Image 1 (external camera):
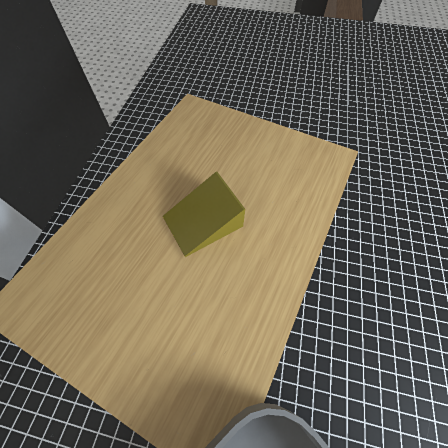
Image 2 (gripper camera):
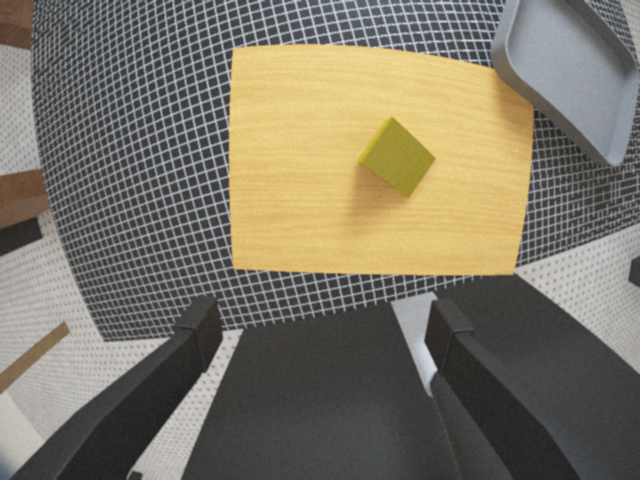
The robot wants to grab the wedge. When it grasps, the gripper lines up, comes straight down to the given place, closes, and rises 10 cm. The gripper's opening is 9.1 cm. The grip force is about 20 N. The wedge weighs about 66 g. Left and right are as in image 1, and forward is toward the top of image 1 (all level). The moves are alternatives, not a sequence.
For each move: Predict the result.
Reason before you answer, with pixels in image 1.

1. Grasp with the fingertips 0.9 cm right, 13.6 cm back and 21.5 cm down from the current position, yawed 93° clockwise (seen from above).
Open fingertips: [150, 237] and [224, 277]
Their height above the table: -0.6 cm
Way in: a finger hits the table at [142, 242].
Answer: A finger hits the table on the way in.

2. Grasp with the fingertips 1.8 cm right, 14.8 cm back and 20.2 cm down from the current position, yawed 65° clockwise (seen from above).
Open fingertips: [145, 261] and [239, 264]
Their height above the table: 0.7 cm
Way in: clear.
Between the pads: nothing. They close 0.3 cm short of it.
Answer: The fingers miss it, and close on air.
